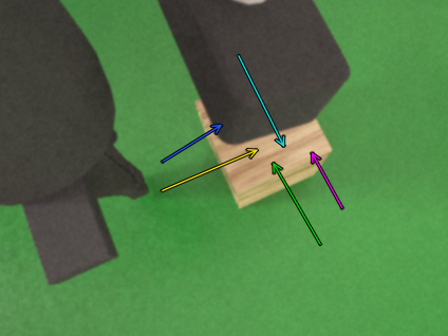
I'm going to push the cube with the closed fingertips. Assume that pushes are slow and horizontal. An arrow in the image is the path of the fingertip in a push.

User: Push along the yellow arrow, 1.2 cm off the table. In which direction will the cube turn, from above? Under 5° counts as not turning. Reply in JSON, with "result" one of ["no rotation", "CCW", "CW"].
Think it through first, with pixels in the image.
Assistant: The push goes from [161, 190] to [256, 150].
In the image, it goes mostly right.
The center of mass is at [260, 142]. Projected to the push's height, it's at [260, 148].
The push's line passes through the center of mass.
Pushing right, through the center of mass, slides it with almost no turn.
Answer: {"result": "no rotation"}
